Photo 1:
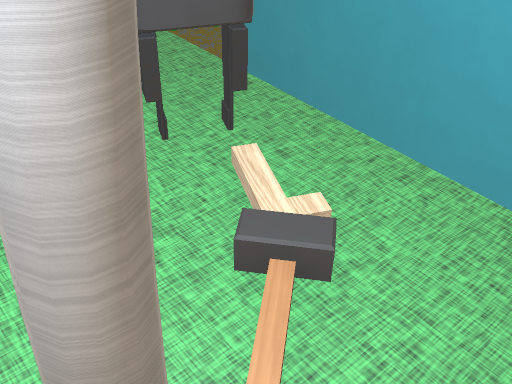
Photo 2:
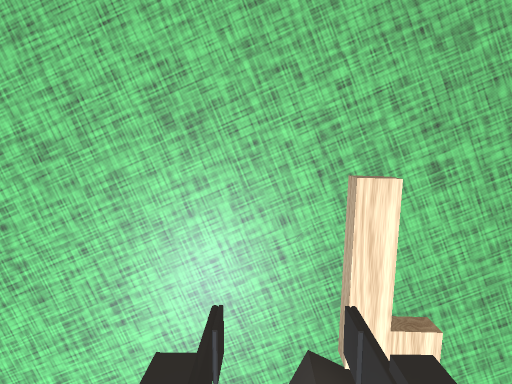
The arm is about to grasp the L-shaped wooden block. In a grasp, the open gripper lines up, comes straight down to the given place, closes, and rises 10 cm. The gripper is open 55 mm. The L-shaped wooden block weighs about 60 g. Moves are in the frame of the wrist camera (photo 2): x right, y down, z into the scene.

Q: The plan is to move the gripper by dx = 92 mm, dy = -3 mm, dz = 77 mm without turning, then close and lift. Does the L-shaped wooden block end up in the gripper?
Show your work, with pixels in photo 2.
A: Open fingertips: [365, 277] and [443, 277]
Their height above the table: 9 mm
Way in: a finger hits the L-shaped wooden block at [367, 299].
Answer: No

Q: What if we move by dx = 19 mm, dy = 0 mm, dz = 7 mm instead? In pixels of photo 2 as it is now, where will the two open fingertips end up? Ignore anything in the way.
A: [264, 322] and [378, 323]

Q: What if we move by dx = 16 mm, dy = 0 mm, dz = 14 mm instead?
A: [259, 316] and [368, 317]

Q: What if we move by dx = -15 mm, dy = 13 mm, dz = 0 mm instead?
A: [192, 356] and [312, 357]
